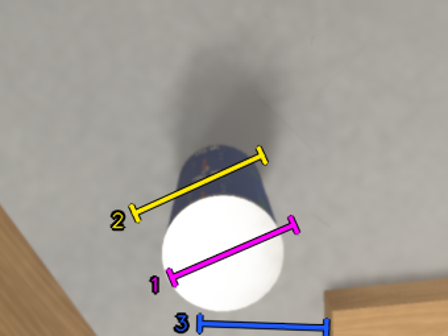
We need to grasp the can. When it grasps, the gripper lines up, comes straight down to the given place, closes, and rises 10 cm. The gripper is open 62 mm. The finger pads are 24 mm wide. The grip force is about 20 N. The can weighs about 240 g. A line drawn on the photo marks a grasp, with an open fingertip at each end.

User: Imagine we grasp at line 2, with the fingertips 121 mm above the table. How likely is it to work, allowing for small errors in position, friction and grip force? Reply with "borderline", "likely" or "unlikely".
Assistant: unlikely
